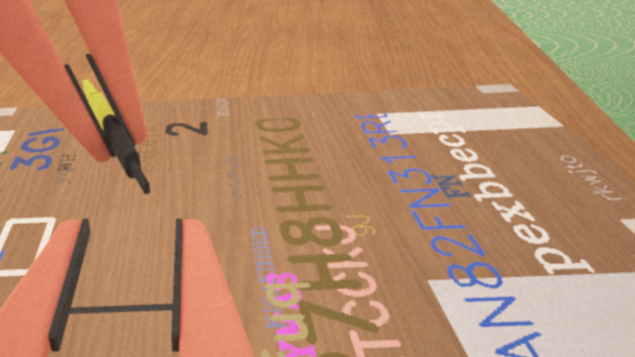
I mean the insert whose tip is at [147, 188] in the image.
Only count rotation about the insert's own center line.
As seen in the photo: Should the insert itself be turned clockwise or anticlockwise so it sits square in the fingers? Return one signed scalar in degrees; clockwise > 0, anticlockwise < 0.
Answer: -14
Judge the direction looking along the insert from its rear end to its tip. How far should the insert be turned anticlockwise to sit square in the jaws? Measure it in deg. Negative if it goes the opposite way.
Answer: -14
